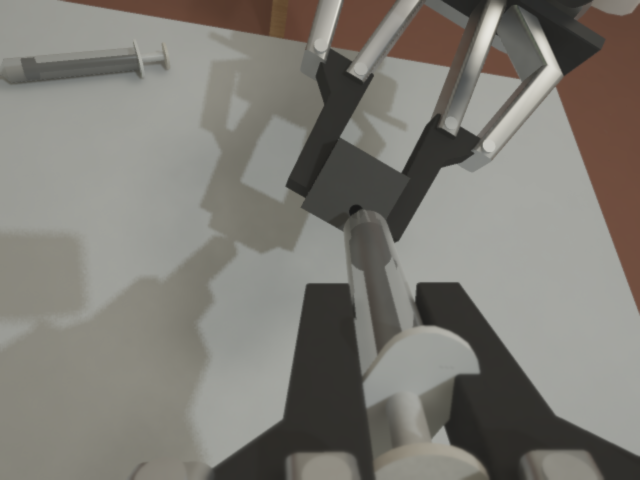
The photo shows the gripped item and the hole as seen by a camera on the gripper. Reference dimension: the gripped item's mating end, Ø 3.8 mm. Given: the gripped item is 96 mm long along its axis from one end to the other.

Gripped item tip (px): (362, 214)
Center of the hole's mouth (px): (356, 211)
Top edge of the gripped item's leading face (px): (362, 209)
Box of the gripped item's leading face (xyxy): [356, 209, 367, 218]
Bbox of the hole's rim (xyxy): [349, 204, 363, 218]
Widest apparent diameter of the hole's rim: 15 px
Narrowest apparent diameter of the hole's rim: 14 px
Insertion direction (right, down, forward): [0.00, -0.15, 0.99]
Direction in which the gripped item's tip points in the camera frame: [0.02, -0.37, 0.93]
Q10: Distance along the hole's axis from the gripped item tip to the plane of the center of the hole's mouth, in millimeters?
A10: Can't tell exactly from nearly end-on: about 3 to 19 mm. A side view would settle it.
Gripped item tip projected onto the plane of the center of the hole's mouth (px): (359, 211)
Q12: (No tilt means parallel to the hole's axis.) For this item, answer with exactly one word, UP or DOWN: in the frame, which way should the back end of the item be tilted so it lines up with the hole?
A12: UP
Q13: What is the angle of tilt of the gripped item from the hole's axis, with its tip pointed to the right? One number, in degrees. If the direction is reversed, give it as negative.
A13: 1
